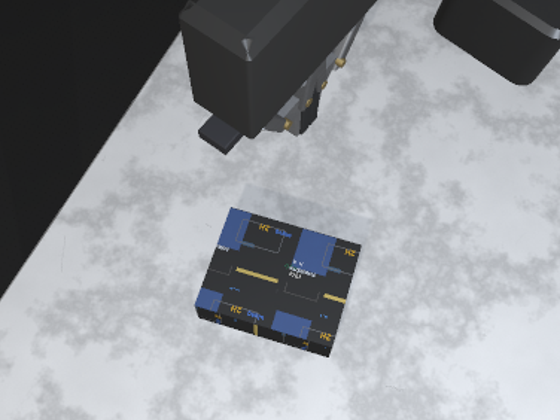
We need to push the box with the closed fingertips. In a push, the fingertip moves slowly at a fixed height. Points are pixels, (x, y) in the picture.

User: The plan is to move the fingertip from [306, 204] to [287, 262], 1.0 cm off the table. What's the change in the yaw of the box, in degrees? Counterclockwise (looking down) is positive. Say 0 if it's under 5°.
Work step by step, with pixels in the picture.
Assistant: In the picture, it goes mostly down.
The center of mass is at [279, 281].
The push's line passes through the center of mass.
Pushing down, through the center of mass, slides it with almost no turn.
Answer: 0
